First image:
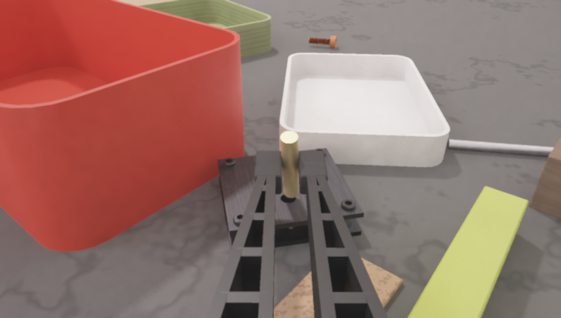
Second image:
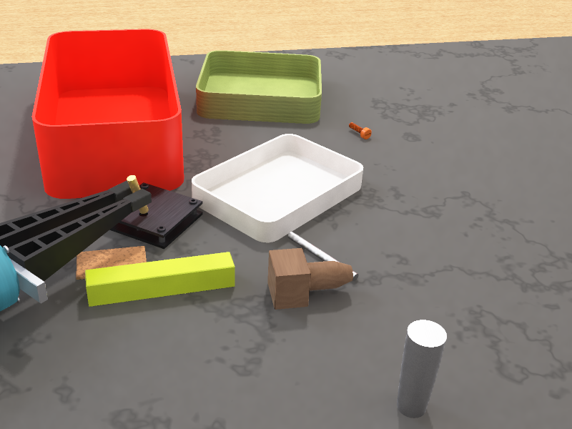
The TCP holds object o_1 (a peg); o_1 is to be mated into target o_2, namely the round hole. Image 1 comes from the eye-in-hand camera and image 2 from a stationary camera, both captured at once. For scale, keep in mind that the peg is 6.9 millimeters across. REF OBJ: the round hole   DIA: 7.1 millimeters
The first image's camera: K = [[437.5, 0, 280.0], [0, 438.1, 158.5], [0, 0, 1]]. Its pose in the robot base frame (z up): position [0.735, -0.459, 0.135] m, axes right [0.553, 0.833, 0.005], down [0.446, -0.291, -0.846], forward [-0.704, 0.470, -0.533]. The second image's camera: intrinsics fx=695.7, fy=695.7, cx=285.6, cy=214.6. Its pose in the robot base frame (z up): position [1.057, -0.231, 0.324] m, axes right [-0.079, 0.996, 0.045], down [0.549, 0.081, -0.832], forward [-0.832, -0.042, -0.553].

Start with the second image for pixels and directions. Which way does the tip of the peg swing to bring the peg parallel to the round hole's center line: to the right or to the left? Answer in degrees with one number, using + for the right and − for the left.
-13.0

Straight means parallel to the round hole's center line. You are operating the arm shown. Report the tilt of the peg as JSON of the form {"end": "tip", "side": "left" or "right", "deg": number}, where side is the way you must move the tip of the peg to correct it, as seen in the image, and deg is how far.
{"end": "tip", "side": "left", "deg": 13.0}

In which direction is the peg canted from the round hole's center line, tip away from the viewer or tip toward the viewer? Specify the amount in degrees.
7.4° away

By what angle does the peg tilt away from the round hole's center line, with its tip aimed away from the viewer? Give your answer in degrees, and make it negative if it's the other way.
7.4

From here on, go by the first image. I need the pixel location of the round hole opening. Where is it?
x=288, y=198

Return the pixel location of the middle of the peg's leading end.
x=291, y=191

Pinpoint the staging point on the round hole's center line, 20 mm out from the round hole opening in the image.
x=288, y=161

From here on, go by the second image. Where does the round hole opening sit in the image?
x=143, y=213

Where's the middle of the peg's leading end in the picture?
x=144, y=210

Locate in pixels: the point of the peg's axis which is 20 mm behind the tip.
x=136, y=192

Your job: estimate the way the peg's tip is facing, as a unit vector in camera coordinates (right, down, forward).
[0.15, 0.72, 0.68]

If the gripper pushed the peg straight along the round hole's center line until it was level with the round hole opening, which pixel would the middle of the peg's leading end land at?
x=144, y=214

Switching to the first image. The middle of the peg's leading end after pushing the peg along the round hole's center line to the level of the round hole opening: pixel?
x=291, y=198
